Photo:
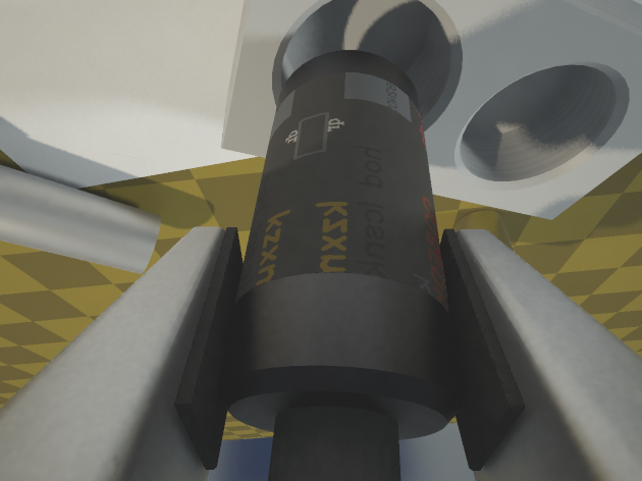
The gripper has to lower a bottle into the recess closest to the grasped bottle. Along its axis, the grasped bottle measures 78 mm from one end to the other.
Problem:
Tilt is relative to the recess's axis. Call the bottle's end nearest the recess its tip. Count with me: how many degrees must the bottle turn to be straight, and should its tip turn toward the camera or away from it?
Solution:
3 degrees, toward the camera.

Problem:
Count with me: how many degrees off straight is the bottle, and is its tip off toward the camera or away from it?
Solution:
3 degrees, away from the camera.

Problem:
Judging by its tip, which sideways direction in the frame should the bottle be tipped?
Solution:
Left

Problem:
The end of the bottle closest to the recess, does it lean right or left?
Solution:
It leans right.

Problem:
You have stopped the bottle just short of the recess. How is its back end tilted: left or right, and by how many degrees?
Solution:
Left, 6°

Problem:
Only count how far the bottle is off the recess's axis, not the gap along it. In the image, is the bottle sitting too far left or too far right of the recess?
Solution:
Left

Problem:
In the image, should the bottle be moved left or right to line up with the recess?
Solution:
Right

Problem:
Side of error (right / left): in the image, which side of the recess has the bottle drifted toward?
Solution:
Left

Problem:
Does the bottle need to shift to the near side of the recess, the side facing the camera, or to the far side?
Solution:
near

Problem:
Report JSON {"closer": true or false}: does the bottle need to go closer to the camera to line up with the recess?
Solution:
{"closer": true}
